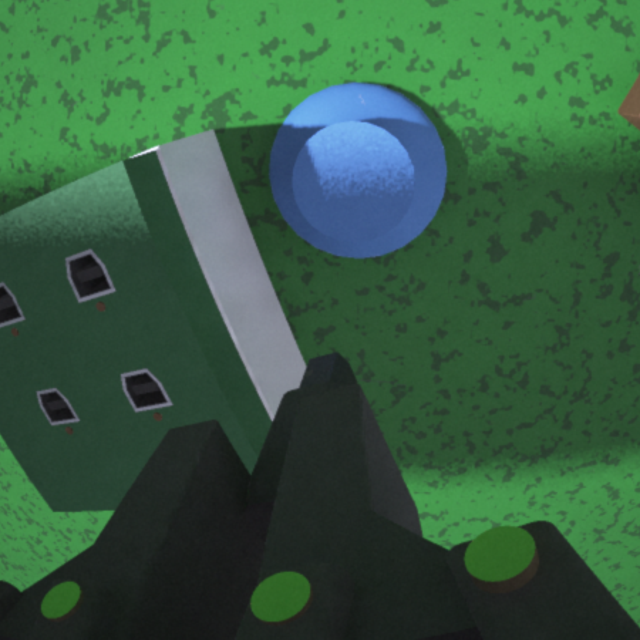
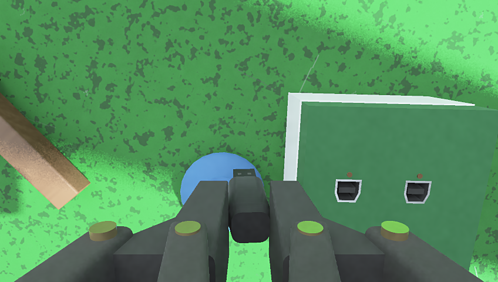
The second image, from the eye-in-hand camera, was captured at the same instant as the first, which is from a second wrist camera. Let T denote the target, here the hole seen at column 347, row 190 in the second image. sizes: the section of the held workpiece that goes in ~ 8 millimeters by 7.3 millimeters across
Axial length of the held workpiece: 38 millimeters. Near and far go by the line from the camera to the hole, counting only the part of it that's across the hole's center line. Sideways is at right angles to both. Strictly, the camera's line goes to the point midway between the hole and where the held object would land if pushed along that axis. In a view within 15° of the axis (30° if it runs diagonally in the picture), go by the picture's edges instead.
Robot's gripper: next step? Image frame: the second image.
Tilt the held workpiece's back end 2 degrees to the left, pivoting on its tip. Shift the held workpiece 34.1 mm to the right and 21.7 mm further from the camera. Then guide it straight in.
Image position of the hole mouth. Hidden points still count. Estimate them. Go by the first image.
(143, 390)
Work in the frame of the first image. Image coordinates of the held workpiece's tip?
(330, 370)
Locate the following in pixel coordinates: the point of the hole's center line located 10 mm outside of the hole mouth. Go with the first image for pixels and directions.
(123, 417)
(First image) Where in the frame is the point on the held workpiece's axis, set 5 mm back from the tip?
(326, 385)
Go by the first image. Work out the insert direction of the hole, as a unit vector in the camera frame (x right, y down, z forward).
[0.02, -0.25, 0.97]
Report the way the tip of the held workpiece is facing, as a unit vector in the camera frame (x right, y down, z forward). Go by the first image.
[0.06, -0.26, 0.96]
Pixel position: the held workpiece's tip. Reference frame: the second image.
(243, 177)
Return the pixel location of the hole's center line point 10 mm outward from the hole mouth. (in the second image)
(356, 201)
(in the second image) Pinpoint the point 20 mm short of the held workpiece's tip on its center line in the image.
(246, 199)
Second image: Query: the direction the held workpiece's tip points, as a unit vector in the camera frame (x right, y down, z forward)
[-0.06, -0.23, 0.97]
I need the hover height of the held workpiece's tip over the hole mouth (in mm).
0.3
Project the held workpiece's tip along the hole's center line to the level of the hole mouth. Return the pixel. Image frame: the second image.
(243, 177)
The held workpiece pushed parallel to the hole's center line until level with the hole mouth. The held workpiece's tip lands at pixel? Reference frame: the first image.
(331, 370)
